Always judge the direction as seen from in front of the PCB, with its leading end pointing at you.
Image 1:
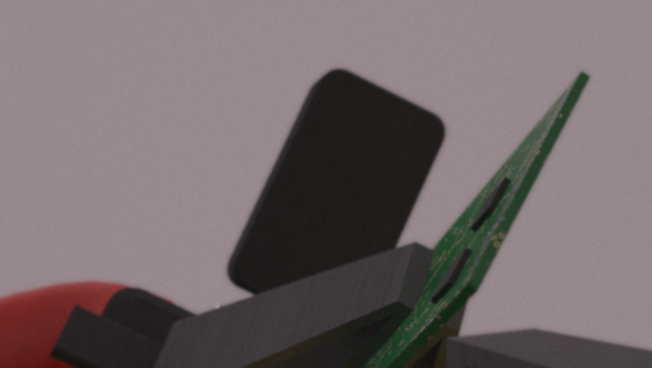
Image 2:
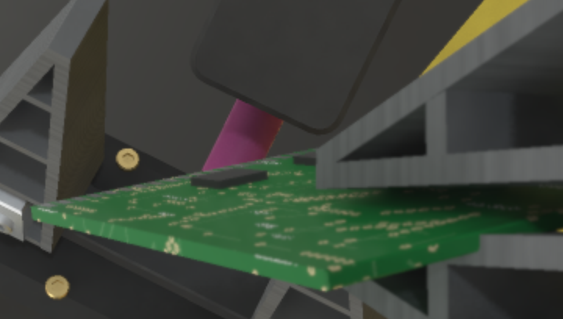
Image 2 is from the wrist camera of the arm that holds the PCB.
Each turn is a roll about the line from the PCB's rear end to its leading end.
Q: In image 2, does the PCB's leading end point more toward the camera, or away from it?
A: away

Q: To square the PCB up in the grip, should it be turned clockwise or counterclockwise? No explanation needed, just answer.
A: counterclockwise

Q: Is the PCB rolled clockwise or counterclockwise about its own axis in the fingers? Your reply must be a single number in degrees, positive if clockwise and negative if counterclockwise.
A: 10.6
